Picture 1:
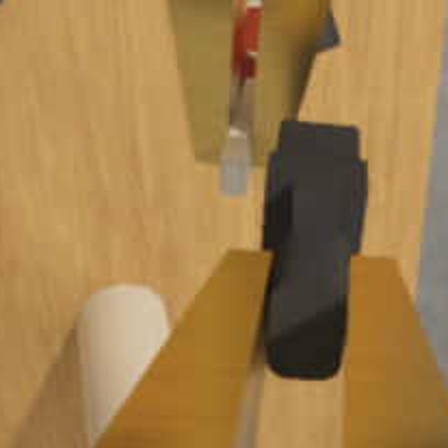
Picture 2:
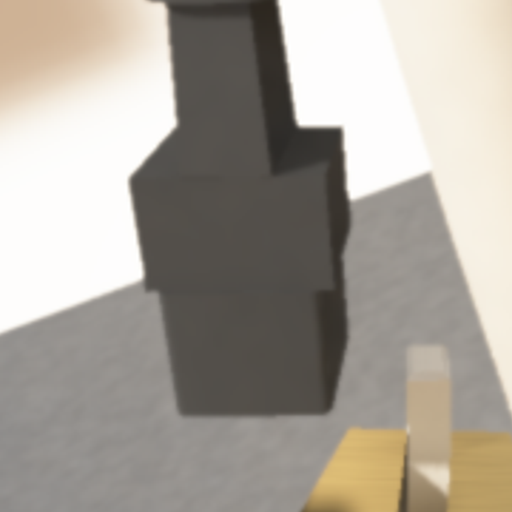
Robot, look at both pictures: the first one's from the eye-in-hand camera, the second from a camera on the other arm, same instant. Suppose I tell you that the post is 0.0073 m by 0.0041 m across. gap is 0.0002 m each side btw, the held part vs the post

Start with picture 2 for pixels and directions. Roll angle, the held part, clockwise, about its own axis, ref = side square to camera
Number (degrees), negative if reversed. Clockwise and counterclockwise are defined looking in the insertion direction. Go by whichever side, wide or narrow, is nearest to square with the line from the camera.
12
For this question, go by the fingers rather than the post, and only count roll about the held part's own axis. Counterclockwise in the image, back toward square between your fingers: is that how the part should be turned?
Yes
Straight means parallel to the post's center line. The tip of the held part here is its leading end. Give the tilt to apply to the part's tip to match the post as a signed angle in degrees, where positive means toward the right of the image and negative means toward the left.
-2°
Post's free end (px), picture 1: [232, 180]
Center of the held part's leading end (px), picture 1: [316, 166]
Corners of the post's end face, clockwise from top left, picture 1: [223, 164], [240, 165], [240, 196], [224, 195]
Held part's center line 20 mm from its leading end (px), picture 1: [313, 226]
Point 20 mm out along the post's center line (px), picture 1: [214, 244]
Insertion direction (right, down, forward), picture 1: [0.01, -0.56, 0.83]
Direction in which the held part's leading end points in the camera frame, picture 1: [-0.03, -0.54, 0.84]
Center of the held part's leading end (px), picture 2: [269, 373]
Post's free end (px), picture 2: [427, 358]
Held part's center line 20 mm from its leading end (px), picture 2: [244, 159]
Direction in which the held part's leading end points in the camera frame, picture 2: [0.01, 0.88, 0.48]
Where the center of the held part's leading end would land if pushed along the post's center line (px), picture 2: [269, 379]
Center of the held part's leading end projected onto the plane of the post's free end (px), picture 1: [316, 164]
